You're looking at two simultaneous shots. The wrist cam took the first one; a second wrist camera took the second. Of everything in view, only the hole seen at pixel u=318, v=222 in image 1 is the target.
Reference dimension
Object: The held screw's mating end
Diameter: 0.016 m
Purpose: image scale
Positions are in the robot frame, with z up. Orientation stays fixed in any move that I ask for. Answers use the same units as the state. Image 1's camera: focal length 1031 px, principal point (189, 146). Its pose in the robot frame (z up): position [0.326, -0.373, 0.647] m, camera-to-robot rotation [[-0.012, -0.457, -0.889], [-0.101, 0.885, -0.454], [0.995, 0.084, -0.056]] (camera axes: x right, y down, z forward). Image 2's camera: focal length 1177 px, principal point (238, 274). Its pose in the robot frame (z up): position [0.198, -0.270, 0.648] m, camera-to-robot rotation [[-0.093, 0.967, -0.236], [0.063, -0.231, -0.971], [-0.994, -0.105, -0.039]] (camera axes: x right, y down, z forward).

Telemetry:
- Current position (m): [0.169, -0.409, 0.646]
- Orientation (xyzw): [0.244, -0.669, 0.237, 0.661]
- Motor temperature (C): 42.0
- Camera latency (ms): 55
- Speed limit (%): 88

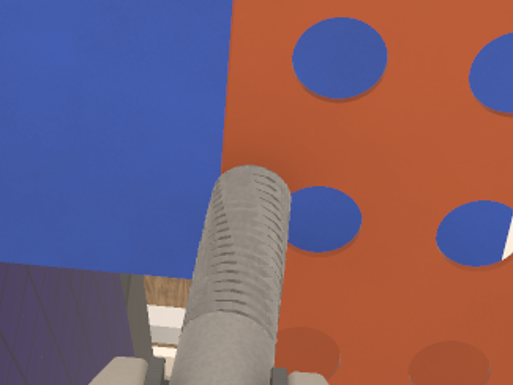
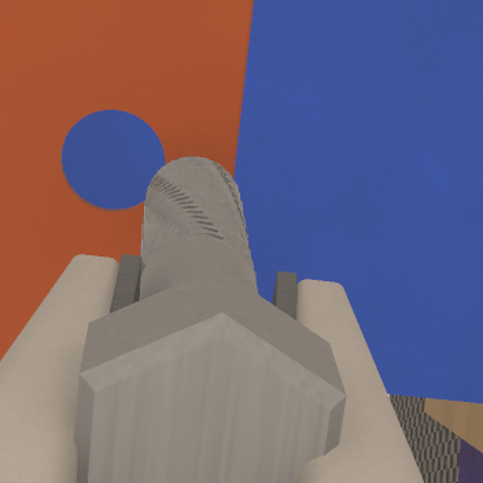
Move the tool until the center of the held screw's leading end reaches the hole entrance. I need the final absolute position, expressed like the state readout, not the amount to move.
[0.164, -0.407, 0.660]
